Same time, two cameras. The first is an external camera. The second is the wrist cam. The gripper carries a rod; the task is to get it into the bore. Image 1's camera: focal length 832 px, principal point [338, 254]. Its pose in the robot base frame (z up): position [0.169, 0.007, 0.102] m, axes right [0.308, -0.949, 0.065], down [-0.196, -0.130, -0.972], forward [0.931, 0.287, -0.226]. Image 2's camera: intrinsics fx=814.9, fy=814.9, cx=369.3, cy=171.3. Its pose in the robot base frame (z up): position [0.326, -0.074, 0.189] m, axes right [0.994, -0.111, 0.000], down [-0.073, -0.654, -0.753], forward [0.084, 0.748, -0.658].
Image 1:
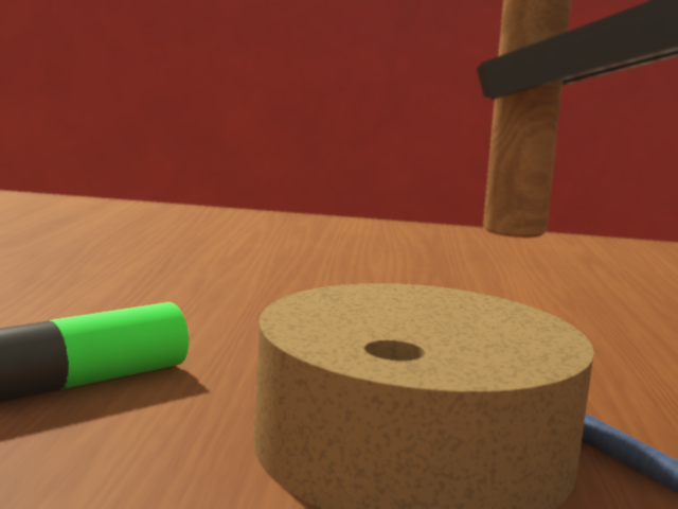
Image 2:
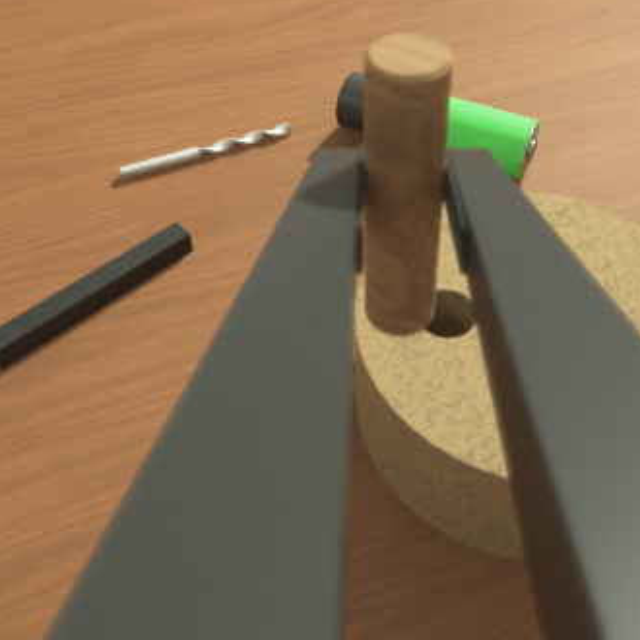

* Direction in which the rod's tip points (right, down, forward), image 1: [-0.05, 0.97, 0.22]
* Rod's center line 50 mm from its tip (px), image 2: [407, 88]
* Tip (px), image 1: [514, 232]

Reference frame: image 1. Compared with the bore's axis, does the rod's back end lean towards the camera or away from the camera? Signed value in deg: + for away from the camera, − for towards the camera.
0
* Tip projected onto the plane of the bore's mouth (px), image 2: [395, 417]
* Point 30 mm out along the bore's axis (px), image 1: [404, 230]

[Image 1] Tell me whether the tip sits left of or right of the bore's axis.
Right
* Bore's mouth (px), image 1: [394, 350]
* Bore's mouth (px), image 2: [446, 313]

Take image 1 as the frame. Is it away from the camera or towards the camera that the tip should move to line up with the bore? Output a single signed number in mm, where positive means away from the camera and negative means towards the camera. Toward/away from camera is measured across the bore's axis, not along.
20.1

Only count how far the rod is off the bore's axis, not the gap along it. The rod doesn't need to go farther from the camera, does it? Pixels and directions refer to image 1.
Yes, it does.
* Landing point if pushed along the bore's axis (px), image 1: [495, 392]
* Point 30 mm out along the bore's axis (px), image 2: [454, 224]

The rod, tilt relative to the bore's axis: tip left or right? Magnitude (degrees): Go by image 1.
Right, 1°
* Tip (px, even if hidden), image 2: [399, 311]
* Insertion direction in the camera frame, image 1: [-0.06, 0.97, 0.23]
